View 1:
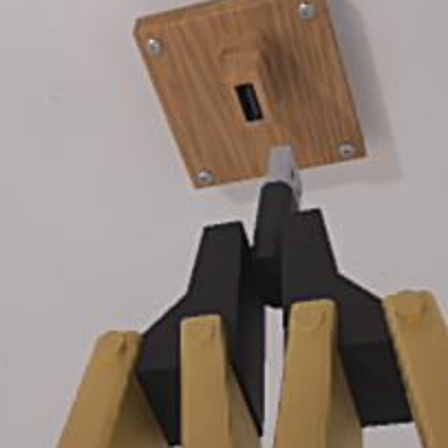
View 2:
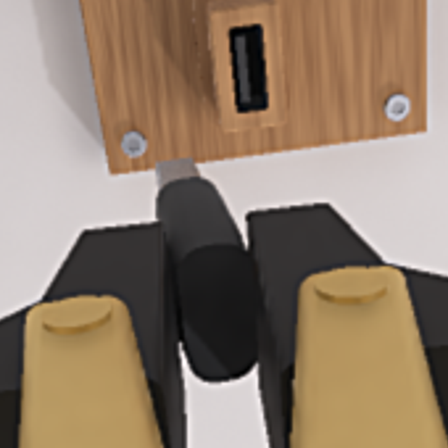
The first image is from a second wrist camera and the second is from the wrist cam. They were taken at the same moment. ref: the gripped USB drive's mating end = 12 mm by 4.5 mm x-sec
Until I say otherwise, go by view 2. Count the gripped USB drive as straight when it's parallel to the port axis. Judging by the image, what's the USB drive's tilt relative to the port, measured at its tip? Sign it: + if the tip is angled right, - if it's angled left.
-6°
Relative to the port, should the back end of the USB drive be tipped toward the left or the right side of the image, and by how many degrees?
Toward the left side, 6 degrees
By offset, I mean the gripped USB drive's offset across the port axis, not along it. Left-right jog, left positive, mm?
-10.9 mm
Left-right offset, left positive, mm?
10.9 mm
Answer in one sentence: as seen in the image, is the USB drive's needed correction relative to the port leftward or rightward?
Its needed correction is rightward.
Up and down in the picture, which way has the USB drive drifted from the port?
Down
